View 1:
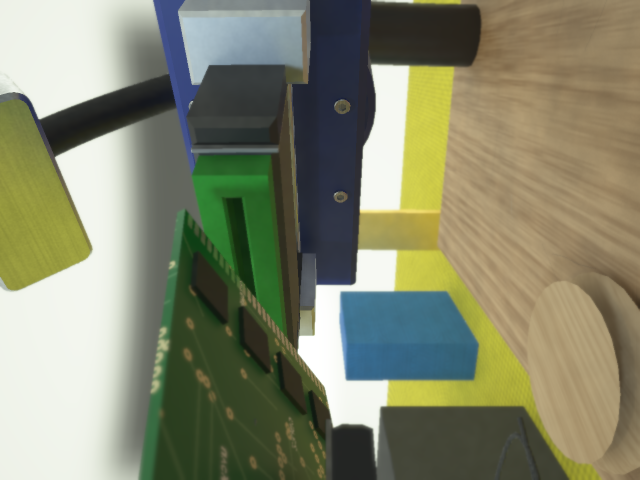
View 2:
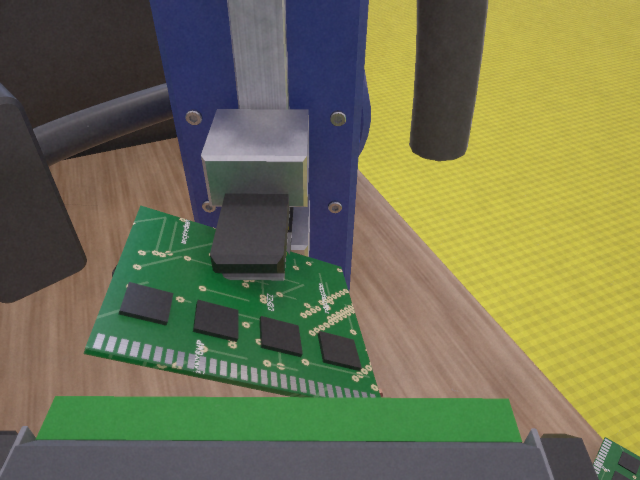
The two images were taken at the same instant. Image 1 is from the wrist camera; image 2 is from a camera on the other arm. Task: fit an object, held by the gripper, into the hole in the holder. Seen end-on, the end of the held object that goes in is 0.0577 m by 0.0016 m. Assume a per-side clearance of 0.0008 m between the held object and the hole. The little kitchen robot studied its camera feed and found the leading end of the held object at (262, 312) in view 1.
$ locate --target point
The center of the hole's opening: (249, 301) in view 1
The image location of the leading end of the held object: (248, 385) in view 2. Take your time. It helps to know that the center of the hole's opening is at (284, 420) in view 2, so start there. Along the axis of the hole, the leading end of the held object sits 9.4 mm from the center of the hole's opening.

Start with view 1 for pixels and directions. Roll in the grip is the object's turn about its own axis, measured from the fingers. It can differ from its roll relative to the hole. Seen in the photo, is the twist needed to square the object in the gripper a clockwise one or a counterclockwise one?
It's a clockwise twist.
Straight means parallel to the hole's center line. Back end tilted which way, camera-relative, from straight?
Toward the camera.
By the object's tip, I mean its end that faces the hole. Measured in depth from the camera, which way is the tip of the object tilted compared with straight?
Away from the camera
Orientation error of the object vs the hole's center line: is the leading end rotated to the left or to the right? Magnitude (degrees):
left, 8°
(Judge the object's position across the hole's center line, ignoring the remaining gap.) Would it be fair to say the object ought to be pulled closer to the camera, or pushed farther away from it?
pushed
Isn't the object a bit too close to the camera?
Yes
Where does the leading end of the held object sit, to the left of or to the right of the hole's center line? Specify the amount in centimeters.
right, 0.31 cm
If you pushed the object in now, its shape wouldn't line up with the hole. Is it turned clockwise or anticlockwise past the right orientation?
It's turned anticlockwise past it.
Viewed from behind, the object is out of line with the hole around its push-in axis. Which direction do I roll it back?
Clockwise
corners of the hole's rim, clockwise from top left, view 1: (225, 199), (241, 199), (267, 373), (255, 373)
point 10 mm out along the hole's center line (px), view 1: (244, 336)
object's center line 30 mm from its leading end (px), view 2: (247, 289)
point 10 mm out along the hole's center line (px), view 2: (287, 368)
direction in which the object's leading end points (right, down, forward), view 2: [0.13, 0.51, -0.85]
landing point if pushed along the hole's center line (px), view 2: (242, 434)
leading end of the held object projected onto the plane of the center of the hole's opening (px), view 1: (266, 279)
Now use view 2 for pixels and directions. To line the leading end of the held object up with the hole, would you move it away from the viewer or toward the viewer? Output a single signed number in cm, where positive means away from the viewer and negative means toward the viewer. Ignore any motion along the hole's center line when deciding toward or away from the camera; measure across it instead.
-0.54
